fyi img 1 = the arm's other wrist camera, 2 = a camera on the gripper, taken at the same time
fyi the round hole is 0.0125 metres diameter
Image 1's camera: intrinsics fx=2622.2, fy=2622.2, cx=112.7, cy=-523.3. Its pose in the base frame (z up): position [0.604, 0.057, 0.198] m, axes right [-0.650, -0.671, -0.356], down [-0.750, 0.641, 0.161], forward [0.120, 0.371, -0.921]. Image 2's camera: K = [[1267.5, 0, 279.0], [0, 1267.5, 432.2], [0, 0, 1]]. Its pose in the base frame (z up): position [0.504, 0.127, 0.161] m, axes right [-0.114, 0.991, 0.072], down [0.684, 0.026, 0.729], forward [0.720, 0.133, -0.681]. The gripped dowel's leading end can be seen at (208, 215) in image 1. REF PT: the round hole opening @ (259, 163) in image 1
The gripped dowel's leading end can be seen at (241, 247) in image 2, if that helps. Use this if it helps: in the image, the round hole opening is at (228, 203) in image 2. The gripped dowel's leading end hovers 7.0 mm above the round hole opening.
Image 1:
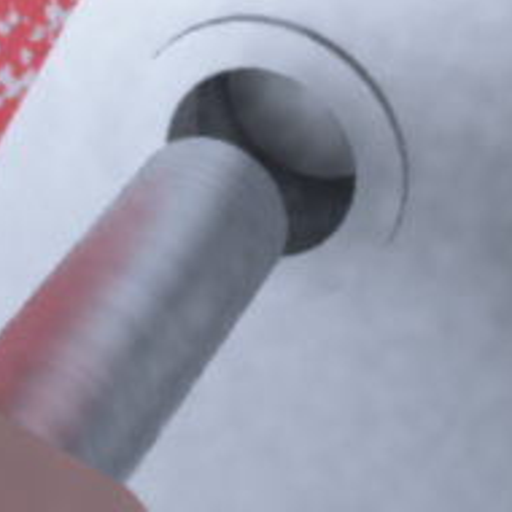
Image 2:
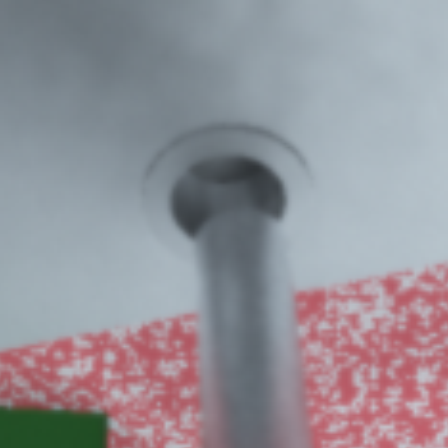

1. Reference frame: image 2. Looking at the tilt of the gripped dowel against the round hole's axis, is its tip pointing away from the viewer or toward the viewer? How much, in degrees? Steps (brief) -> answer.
If it were straight, the gripped dowel would be seen about 39° from end-on
It's seen about 39° from end-on
Its tail end leans 39 - 39 = 0°
So: 0°
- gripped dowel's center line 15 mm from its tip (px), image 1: (121, 330)
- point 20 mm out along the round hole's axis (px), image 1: (149, 307)
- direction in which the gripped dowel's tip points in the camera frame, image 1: [0.35, -0.16, 0.92]
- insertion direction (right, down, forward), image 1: [0.36, -0.16, 0.92]
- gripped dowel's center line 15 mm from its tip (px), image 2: (249, 346)
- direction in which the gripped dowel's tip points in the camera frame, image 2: [-0.07, -0.73, 0.68]
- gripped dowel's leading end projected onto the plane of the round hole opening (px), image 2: (238, 206)
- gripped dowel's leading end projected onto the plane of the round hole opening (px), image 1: (245, 168)

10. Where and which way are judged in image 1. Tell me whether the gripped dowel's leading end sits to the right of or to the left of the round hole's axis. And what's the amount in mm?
1.0 mm left
